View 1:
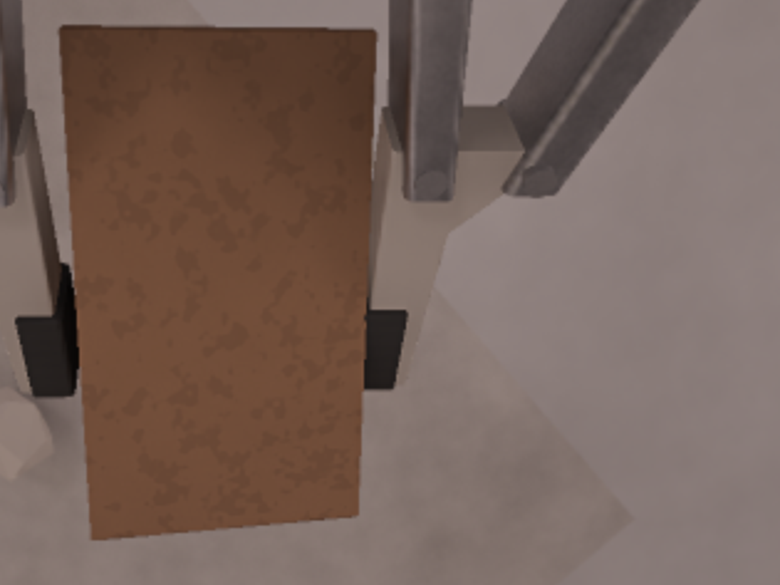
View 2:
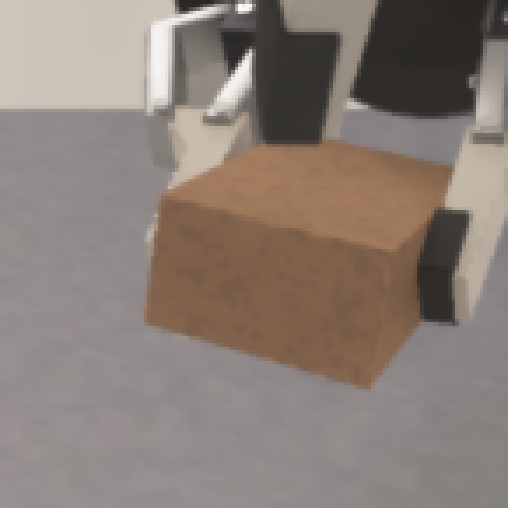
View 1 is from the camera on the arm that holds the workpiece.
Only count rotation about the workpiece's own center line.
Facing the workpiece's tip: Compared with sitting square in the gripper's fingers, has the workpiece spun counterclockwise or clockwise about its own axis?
clockwise

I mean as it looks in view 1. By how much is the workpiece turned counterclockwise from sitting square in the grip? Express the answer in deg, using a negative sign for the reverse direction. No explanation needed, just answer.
8

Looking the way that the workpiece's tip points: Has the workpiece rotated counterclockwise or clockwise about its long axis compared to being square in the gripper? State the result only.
counterclockwise

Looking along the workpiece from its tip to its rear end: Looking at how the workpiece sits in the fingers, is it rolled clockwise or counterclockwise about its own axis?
clockwise
